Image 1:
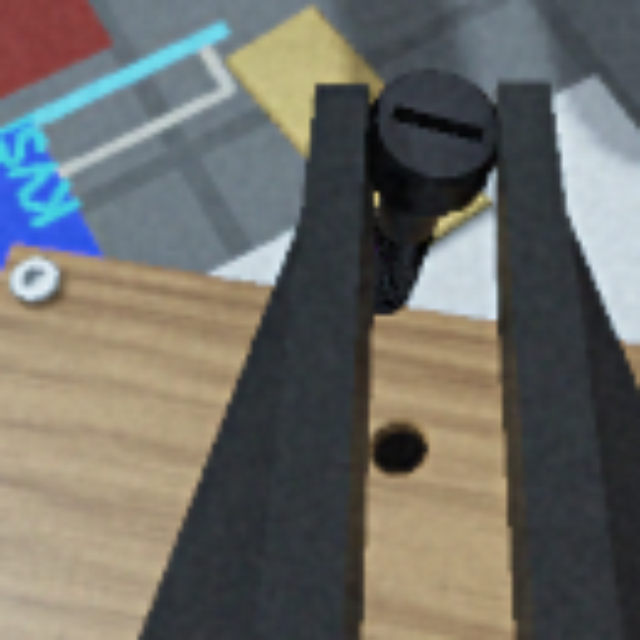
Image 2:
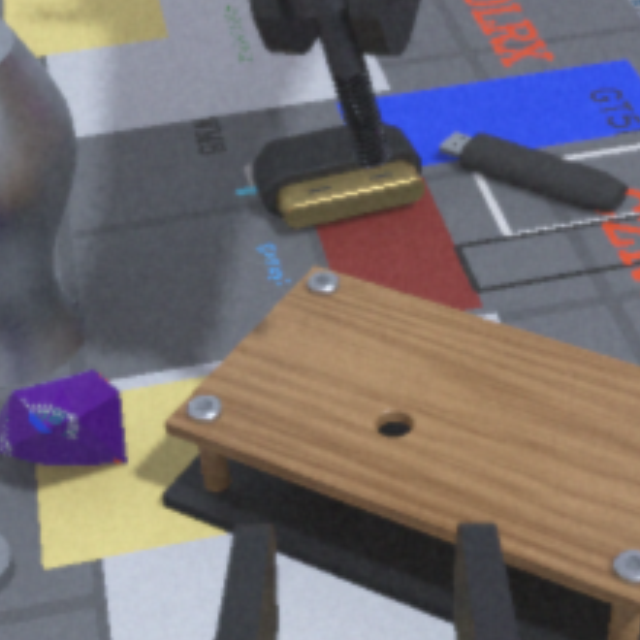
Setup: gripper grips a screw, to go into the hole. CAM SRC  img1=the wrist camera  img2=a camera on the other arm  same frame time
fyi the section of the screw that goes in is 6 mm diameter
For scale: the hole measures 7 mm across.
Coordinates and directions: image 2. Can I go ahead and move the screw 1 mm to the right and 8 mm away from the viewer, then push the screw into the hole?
Not yet. That move goes the wrong way. Tilt the screw's tail end 13° to the right and 8° toward the viewer, pivoting on its leading end. Move the screw 1 mm to the right and 8 mm toward the viewer. Then slide it straight in.
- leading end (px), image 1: (381, 288)
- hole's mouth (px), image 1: (398, 447)
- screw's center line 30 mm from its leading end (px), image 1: (435, 132)
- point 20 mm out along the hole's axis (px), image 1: (379, 367)
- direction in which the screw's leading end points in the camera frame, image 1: [-0.17, 0.54, 0.82]
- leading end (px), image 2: (375, 161)
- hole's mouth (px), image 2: (394, 422)
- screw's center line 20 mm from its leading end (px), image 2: (339, 38)
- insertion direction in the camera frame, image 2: [0.04, 0.69, 0.72]
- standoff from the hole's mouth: 49 mm
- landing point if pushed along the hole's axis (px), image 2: (385, 394)
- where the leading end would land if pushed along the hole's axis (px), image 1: (428, 500)
